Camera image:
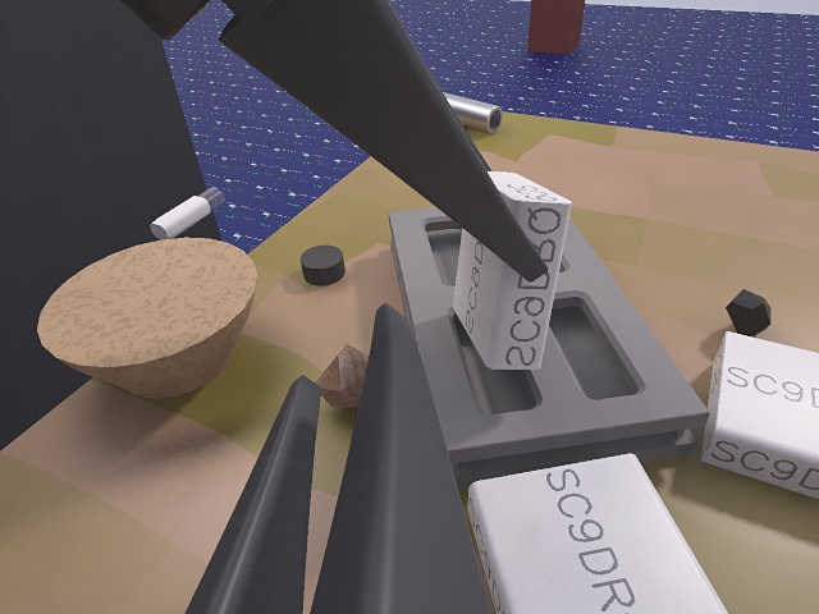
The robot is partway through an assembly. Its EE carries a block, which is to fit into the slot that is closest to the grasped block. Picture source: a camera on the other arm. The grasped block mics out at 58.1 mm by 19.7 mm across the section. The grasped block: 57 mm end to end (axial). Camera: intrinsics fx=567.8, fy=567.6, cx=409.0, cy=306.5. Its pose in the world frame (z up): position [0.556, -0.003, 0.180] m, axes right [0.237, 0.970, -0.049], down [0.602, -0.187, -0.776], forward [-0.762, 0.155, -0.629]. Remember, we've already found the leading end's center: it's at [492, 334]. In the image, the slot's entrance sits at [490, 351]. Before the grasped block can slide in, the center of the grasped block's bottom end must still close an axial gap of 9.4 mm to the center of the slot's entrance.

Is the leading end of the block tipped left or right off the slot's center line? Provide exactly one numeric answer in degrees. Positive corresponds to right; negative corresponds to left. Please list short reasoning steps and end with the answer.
Leading end at [492, 334]
50 mm back along its center line: [511, 205]
If it were straight, that would be at [498, 221]
The difference has a component of 12.9 px right
At about 2.97 px/mm, that's 12.9 / 2.97 = 4.3 mm
Its rear end leans asin(4.3 / 50) = 5° that way, so its leading end points left
Answer: -5
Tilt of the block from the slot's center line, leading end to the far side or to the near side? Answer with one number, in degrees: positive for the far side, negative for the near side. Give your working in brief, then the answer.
If it were straight, the block would be seen about 48° from end-on
It's seen about 67° from end-on
Its rear end leans 67 - 48 = 19° to the far side, so its leading end points to the near side
Answer: -19
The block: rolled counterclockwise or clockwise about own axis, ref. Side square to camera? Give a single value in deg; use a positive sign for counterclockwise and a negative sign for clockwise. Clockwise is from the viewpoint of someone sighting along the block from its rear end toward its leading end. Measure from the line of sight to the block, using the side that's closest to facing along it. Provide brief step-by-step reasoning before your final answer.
Across its leading end, its midline runs from [467, 333] to [516, 334]
Square to the camera, that would run from [466, 330] to [517, 338]
So it's rolled about 19° counterclockwise
Answer: 19
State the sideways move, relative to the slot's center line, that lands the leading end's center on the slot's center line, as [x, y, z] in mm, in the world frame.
[0.0, 0.0, 0.0]
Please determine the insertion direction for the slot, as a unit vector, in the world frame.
[0.00, 0.00, -1.00]
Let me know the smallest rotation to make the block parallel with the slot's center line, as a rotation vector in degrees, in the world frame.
[12, 15, 0]
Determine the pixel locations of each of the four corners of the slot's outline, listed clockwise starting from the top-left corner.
[450, 308], [497, 303], [539, 404], [483, 412]
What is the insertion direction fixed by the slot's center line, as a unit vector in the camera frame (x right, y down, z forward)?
[0.05, 0.78, 0.63]
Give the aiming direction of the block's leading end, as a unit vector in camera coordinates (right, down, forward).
[-0.09, 0.93, 0.37]
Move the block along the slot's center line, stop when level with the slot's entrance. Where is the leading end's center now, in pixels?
[491, 351]
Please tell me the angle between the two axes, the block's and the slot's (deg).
19
